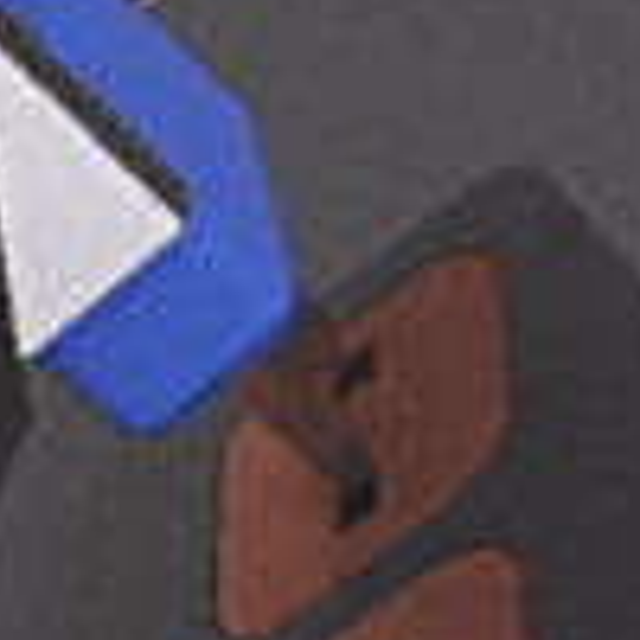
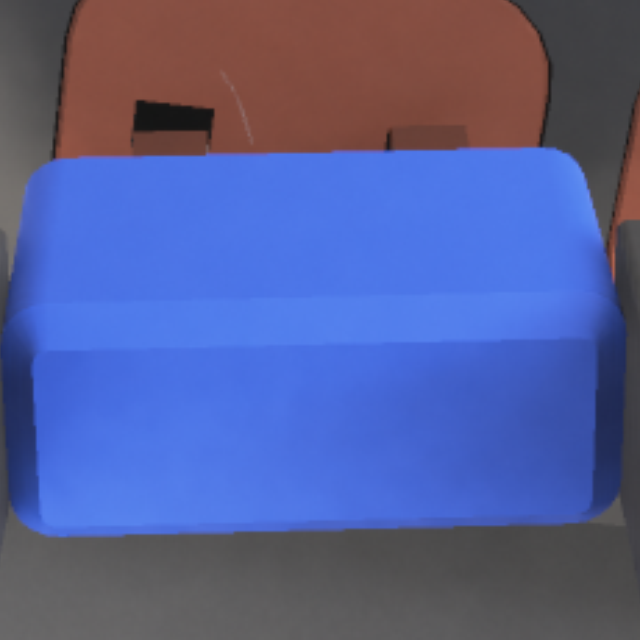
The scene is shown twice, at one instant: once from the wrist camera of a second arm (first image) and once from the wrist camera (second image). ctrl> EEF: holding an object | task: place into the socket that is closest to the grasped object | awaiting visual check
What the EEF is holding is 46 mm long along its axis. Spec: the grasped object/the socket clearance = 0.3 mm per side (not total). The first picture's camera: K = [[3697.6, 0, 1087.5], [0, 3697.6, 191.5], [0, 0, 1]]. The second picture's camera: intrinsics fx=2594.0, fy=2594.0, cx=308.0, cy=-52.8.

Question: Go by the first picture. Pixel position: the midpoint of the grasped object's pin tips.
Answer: (343, 408)
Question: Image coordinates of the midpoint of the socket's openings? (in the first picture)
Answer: (356, 434)
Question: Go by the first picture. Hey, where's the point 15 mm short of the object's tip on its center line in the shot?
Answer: (229, 305)
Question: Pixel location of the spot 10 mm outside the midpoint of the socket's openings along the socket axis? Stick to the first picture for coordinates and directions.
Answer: (282, 364)
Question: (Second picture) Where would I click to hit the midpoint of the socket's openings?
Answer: (298, 142)
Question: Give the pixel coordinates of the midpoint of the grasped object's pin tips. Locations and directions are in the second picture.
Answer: (299, 146)
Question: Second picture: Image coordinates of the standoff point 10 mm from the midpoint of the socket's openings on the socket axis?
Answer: (298, 193)
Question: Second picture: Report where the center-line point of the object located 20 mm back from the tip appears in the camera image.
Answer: (306, 257)
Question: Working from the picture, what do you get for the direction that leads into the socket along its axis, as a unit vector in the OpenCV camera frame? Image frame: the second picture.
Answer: [0.00, -0.35, 0.94]
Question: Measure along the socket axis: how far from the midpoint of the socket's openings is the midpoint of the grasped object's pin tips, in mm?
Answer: 2.9 mm
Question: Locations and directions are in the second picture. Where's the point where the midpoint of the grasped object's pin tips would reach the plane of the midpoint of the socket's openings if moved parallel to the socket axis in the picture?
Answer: (299, 132)
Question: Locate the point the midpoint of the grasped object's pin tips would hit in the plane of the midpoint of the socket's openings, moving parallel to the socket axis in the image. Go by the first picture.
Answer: (364, 428)
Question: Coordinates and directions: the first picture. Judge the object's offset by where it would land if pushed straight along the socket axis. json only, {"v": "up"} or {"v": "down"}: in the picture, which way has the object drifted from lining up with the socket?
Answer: {"v": "up"}
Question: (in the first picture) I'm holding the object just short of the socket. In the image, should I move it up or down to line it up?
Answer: down
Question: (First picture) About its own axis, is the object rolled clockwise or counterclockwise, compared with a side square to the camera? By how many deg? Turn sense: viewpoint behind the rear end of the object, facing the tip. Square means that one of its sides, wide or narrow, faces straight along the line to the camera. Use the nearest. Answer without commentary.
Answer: 15° clockwise
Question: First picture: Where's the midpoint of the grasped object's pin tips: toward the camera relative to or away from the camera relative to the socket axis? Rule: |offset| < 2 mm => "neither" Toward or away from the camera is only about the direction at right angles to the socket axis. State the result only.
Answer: neither
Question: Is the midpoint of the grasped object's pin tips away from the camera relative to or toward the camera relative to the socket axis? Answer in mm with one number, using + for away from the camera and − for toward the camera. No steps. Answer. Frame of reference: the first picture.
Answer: -0.4
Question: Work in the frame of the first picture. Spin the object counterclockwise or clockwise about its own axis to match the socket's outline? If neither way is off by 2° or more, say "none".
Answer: Clockwise
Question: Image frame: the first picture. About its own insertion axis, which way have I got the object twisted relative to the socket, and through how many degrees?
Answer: Counterclockwise, through 8 degrees.
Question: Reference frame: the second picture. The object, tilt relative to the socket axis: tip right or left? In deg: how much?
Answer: 1° left
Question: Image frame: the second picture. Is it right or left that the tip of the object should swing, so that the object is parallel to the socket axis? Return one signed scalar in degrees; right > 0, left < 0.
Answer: +1
